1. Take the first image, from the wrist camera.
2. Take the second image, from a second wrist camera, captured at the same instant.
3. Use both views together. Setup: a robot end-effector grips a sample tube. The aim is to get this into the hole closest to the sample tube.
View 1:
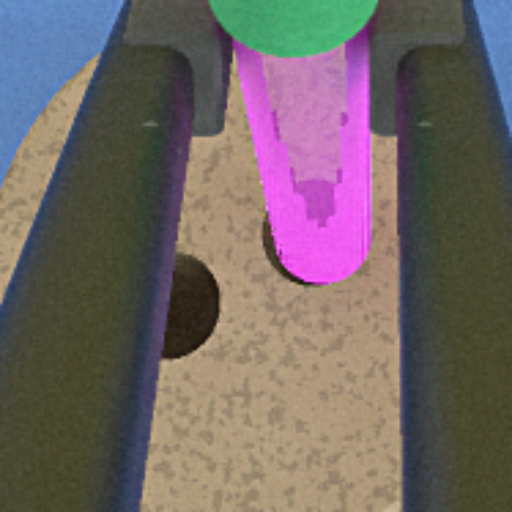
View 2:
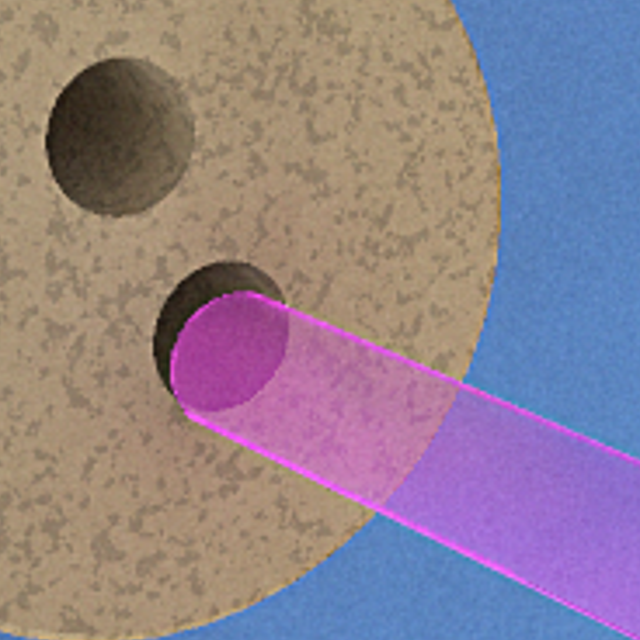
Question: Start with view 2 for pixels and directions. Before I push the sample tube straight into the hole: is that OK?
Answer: Not yet. Swing the sample tube's back end 4° up in the image and 10° toward the camera, pivoting on its leading end. Shift the sample tube 1.3 mm up in the image. Then slide it straight in.
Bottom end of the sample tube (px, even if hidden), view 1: [323, 237]
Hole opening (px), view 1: [314, 232]
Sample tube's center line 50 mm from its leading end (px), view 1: [306, 83]
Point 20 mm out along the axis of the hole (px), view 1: [279, 206]
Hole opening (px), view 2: [222, 335]
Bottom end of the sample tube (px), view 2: [222, 355]
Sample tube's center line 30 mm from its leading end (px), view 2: [517, 492]
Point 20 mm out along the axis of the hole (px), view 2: [383, 392]
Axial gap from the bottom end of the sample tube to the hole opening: 1.0 mm
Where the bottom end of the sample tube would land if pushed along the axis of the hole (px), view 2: [215, 352]
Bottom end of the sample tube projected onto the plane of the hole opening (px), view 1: [324, 238]
